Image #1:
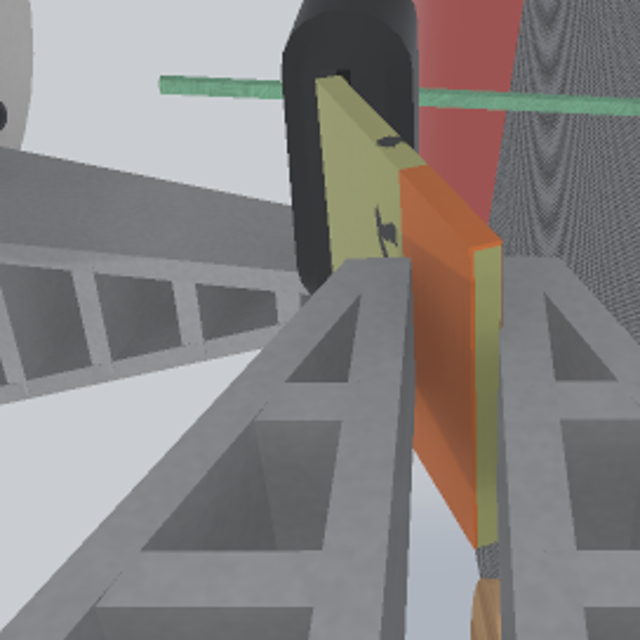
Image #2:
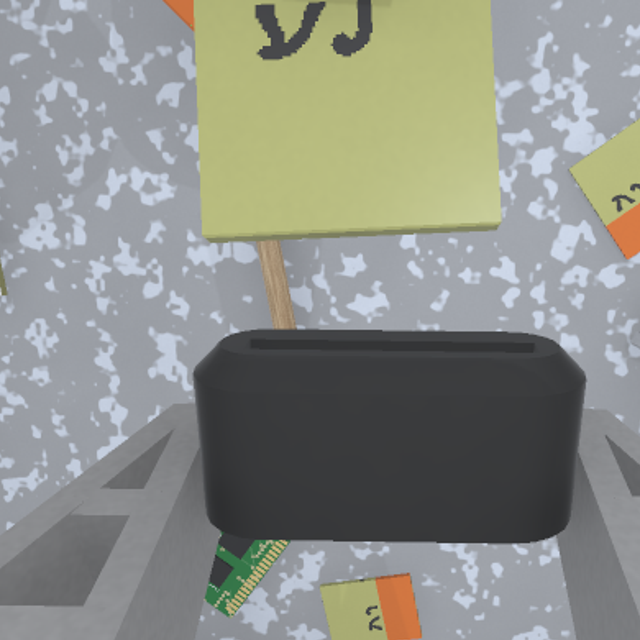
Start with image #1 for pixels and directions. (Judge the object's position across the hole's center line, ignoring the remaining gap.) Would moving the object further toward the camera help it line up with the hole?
No
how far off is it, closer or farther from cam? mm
closer, 3.4 mm
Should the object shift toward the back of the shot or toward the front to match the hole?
Toward the back
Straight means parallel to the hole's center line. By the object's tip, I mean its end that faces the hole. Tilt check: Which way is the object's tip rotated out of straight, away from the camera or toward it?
The tip is rotated 9° away from the camera.
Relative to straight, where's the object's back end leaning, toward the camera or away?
It's leaning toward the camera.
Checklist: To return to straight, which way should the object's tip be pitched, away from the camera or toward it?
The tip should be pitched 9° toward the camera.
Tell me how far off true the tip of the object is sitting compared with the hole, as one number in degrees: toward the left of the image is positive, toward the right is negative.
22°
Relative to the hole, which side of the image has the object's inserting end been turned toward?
Left
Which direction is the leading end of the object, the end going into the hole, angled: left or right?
left
